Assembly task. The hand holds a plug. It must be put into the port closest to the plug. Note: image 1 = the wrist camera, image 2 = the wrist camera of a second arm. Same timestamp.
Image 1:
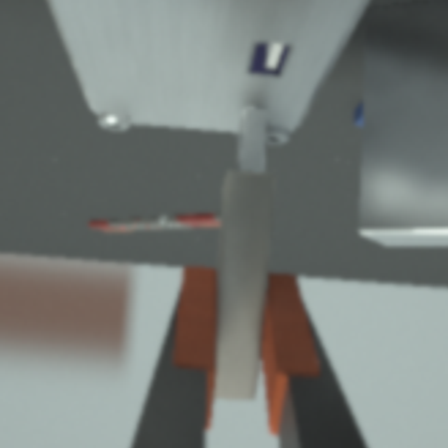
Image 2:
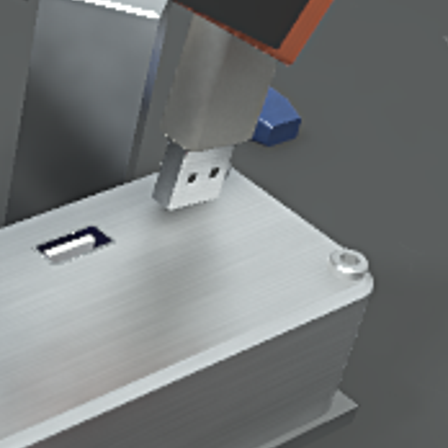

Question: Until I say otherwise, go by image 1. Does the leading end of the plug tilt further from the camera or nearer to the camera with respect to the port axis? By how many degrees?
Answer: nearer, 6°
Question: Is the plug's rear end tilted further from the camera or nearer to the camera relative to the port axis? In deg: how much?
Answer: further, 6°
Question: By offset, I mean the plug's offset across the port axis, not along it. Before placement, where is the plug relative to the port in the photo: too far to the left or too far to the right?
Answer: It's too far to the left.
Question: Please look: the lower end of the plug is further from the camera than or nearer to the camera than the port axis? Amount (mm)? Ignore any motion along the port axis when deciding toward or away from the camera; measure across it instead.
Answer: further, 24 mm
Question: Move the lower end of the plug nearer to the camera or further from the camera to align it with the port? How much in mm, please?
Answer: nearer, 24 mm
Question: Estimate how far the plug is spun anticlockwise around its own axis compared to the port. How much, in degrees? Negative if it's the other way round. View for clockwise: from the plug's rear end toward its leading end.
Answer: 0
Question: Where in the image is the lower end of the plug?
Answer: (254, 114)
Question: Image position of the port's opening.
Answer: (268, 59)
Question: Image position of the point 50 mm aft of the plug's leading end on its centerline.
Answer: (232, 380)
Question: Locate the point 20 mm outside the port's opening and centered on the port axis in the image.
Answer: (259, 184)
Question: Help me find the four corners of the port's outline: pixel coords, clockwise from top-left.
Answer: (256, 41), (290, 45), (279, 76), (248, 73)
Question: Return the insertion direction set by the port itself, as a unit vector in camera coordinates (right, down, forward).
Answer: [0.07, -0.99, 0.11]
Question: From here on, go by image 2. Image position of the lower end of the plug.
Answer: (184, 198)
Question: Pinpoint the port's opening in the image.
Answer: (74, 244)
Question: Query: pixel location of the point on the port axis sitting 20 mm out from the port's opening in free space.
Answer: (95, 136)
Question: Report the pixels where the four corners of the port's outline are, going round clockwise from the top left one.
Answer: (34, 247), (93, 225), (113, 241), (54, 263)
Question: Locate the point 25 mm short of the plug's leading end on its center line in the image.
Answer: (228, 61)
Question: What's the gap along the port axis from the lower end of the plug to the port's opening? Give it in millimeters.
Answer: 1 mm
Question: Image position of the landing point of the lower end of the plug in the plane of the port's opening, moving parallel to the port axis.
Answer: (183, 202)
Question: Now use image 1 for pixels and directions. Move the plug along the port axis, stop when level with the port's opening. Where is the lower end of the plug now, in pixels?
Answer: (254, 110)
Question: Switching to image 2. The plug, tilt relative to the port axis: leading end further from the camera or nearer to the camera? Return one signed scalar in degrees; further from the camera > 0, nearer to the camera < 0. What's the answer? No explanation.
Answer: -5
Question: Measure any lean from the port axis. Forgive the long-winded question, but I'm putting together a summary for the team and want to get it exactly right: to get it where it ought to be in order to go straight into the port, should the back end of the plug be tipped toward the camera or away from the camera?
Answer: Toward
